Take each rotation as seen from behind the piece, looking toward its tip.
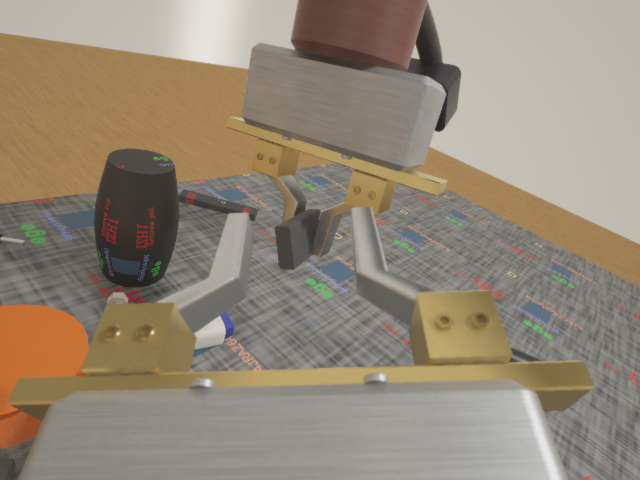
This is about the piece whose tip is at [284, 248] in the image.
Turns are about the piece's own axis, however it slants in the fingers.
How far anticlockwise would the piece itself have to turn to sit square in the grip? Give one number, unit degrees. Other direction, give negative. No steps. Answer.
18

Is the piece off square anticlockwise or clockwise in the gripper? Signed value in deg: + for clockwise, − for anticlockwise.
18
